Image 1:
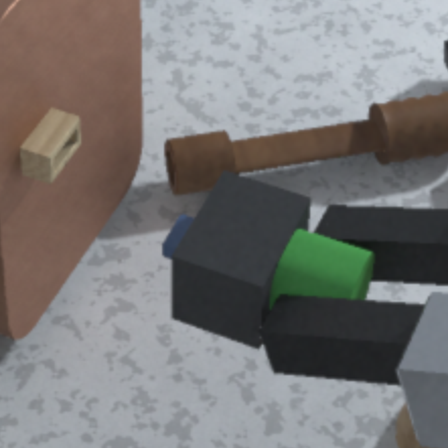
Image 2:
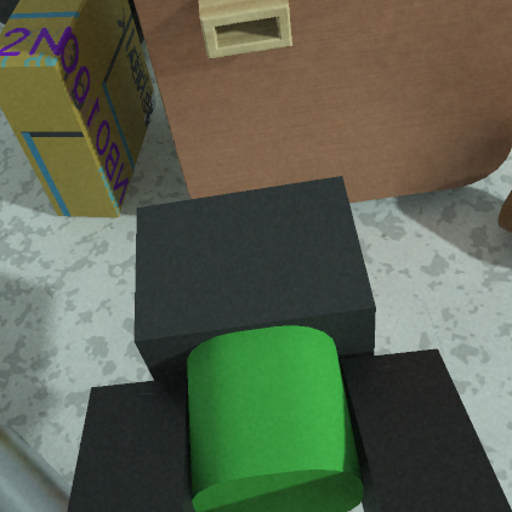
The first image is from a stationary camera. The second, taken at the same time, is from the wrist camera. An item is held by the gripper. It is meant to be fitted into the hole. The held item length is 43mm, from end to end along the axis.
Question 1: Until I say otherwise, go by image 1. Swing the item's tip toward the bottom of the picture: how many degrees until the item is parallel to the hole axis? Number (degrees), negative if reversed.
-0.4
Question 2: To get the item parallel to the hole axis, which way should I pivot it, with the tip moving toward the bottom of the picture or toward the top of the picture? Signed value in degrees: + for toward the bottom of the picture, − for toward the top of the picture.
-0.4
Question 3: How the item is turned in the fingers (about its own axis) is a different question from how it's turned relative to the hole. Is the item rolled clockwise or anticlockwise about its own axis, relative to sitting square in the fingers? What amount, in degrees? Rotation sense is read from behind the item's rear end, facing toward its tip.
3.1 degrees anticlockwise
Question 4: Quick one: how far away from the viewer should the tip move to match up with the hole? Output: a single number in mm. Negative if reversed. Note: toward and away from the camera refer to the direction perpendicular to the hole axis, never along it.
-5.2
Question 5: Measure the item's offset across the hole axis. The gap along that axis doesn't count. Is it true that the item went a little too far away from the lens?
Yes
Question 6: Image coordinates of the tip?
(171, 234)
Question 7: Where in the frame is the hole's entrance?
(66, 150)
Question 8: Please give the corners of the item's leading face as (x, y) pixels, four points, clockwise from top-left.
(180, 214), (180, 225), (162, 255), (162, 243)
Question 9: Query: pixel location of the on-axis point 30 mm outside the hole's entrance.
(189, 191)
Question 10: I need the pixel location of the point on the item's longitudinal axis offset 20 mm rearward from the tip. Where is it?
(256, 263)
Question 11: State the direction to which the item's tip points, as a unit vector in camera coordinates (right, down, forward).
[-0.91, -0.27, 0.31]
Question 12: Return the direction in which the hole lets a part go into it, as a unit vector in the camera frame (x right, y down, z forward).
[-0.91, -0.28, 0.32]
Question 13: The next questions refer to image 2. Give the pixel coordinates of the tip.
(244, 204)
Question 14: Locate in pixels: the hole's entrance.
(247, 33)
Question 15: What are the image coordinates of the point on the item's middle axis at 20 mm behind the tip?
(257, 319)
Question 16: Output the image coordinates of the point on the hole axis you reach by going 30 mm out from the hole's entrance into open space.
(265, 163)
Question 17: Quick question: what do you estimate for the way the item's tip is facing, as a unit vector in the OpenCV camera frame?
[-0.07, -0.75, 0.65]
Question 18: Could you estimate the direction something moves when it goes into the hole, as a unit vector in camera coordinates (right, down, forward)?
[-0.06, -0.76, 0.65]
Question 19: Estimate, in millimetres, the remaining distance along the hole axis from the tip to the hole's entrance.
27.6 mm
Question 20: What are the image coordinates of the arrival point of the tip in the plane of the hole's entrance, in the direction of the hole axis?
(231, 87)
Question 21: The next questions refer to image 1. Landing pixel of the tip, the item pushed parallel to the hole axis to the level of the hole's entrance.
(59, 196)
